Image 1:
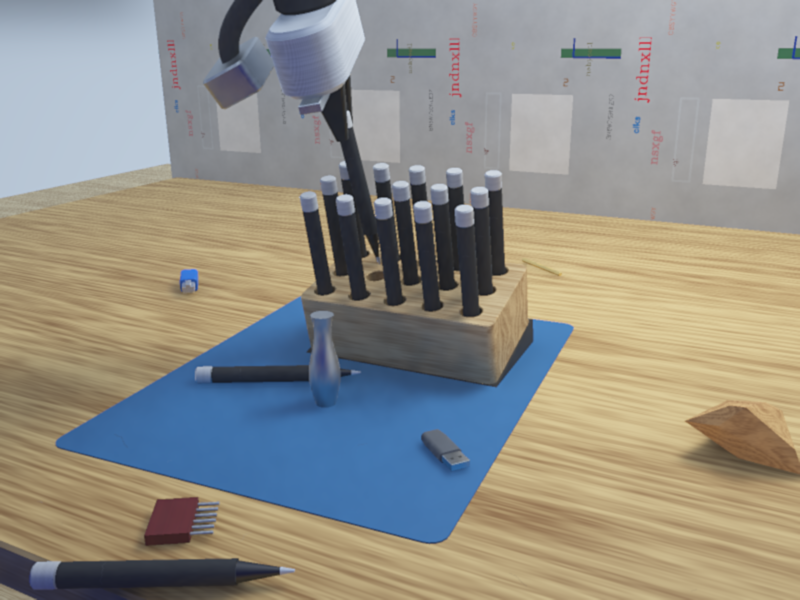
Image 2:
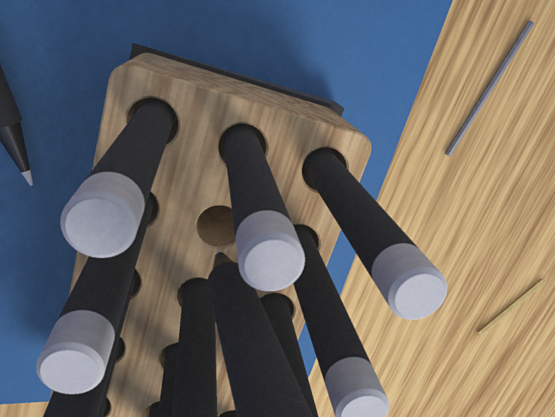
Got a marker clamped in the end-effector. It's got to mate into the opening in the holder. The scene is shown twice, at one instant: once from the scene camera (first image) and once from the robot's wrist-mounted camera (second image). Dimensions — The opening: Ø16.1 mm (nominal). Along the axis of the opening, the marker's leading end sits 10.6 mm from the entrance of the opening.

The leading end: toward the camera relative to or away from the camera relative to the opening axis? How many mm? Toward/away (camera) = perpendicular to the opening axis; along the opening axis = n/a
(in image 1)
1.6 mm toward
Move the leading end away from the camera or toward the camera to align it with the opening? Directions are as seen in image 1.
Away
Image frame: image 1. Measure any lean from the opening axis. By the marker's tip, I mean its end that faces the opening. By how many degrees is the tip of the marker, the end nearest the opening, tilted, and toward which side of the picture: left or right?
6° to the right
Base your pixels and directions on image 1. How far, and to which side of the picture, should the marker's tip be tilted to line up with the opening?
6° to the left
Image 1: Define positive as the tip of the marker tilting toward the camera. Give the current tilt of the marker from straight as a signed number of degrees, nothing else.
7
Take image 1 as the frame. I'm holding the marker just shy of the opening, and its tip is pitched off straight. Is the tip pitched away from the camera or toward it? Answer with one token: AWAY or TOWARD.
TOWARD
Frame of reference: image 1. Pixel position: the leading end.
x=379, y=264
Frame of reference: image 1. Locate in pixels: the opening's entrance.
x=376, y=275
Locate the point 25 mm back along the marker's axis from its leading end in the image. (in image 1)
x=371, y=234
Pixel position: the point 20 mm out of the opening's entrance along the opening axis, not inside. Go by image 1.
x=373, y=253
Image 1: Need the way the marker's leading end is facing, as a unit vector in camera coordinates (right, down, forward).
[0.22, 0.89, 0.40]
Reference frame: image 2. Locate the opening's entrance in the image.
x=219, y=227
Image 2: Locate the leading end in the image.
x=218, y=250
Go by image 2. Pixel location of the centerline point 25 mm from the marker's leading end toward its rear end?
x=227, y=279
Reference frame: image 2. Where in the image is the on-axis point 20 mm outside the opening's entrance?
x=220, y=253
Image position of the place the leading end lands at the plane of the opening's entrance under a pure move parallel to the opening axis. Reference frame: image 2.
x=217, y=236
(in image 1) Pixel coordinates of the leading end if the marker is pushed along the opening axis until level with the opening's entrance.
x=381, y=276
